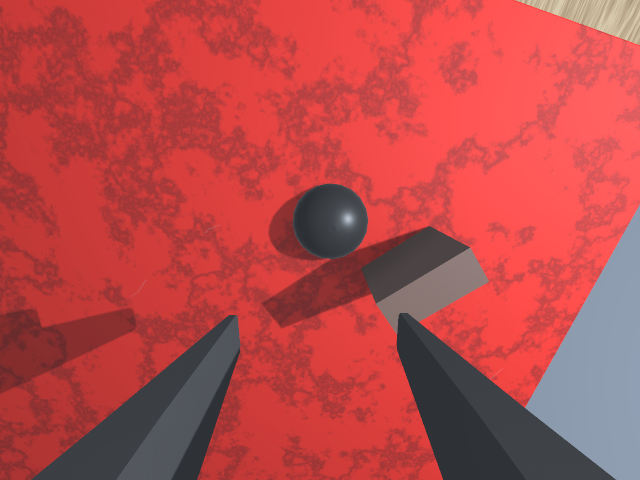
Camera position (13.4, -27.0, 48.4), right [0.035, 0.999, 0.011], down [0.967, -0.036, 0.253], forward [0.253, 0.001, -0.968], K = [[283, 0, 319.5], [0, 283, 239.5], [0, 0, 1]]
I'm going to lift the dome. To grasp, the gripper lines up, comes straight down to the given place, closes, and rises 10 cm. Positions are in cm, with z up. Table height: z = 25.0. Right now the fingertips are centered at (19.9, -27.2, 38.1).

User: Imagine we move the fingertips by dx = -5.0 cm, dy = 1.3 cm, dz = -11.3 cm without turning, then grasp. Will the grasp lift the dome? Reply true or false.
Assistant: false

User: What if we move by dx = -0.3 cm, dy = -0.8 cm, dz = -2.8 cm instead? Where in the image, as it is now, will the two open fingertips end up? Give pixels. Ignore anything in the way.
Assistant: (236, 294) and (365, 293)

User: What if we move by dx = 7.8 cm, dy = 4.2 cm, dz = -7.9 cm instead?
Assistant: (333, 361) and (420, 360)

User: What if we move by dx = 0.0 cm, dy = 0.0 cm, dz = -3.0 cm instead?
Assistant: (254, 298) and (381, 297)
